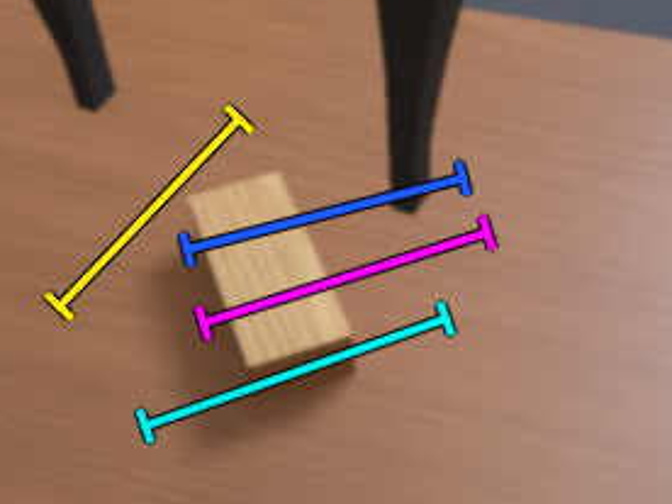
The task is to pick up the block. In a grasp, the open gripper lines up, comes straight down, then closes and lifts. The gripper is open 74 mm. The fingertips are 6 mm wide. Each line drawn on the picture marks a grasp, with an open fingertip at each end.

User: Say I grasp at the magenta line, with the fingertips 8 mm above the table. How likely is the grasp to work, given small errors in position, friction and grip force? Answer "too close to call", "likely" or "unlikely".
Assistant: likely
